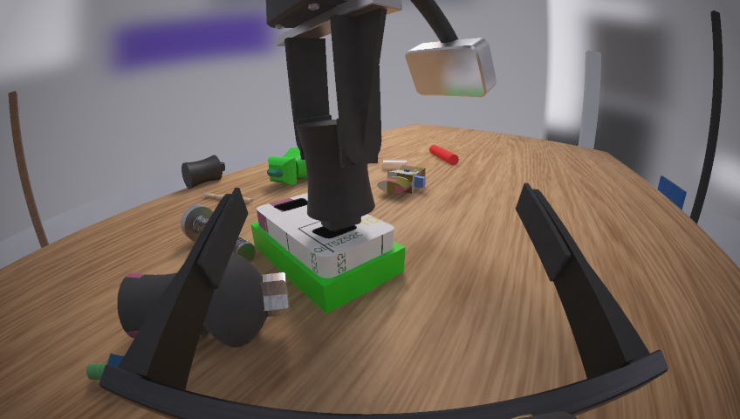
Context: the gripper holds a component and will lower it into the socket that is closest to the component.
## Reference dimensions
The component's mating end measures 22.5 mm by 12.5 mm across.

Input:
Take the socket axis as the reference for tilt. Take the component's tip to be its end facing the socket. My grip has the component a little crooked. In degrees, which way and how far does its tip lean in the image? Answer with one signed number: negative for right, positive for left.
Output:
-3.4°

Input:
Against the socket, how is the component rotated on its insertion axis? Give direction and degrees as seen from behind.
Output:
Clockwise 12.0°

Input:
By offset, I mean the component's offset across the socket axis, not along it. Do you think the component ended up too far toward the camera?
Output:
Yes

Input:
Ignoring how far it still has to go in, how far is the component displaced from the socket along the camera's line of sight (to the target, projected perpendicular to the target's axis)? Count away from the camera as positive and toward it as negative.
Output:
-5.1 mm

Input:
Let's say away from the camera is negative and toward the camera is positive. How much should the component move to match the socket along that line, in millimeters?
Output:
-5.1 mm

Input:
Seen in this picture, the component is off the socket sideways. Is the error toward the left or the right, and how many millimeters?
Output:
Toward the right, 4.2 mm

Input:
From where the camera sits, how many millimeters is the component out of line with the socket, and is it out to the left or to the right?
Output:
4.2 mm, to the right
